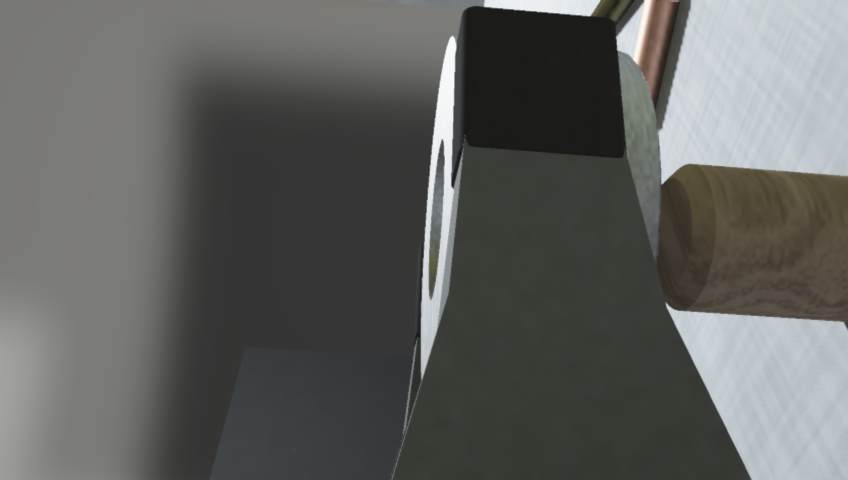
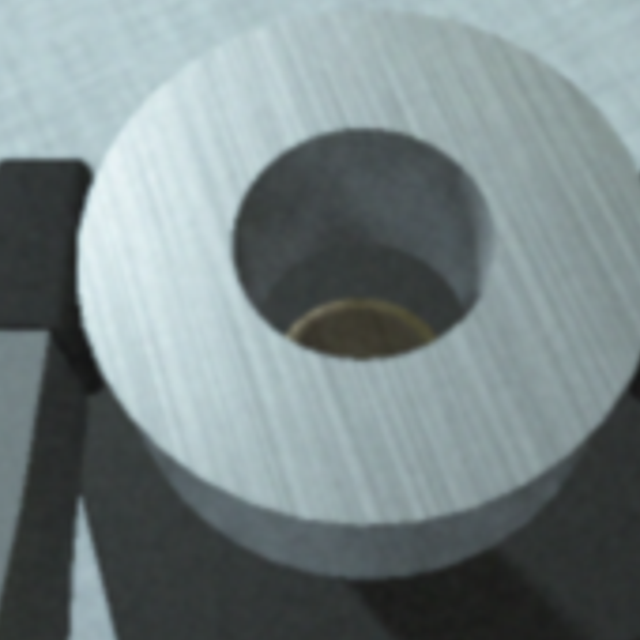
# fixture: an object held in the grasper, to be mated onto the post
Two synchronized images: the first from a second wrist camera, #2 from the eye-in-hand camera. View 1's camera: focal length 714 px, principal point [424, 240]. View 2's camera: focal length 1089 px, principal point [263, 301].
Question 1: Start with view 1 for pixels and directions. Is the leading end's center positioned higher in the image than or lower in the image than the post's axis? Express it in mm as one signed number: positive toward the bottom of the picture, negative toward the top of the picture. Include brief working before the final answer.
Leading end at [594, 231], post at [666, 236]
Gap along the axis ≈ 9.7 mm
Pushed straight on, it lands at [666, 236]
Its miss has a component of 0.2 px toward the bottom of the picture
Scale that way ≈ 7.64 px/mm
Offset = 0.2 / 7.64 = 0.0 mm
So: 0.0
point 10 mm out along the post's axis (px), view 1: [591, 230]
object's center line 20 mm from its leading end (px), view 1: [441, 220]
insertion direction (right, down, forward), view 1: [1.00, 0.07, 0.05]
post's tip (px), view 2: [361, 374]
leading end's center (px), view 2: [361, 339]
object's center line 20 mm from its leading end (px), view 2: [361, 242]
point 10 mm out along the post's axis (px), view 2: [361, 337]
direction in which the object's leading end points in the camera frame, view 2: [0.08, 0.42, 0.91]
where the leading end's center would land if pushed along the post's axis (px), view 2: [361, 374]
